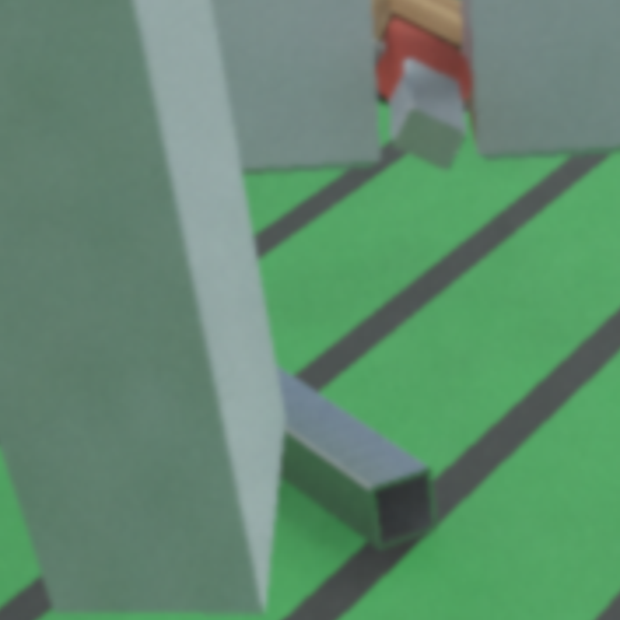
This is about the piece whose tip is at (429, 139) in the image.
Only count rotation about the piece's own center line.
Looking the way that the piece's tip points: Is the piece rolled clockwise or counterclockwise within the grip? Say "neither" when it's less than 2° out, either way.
Counterclockwise
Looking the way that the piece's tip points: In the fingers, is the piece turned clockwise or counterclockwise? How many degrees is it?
Counterclockwise, 29°
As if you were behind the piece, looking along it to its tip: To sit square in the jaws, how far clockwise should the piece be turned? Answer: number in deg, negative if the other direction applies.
29
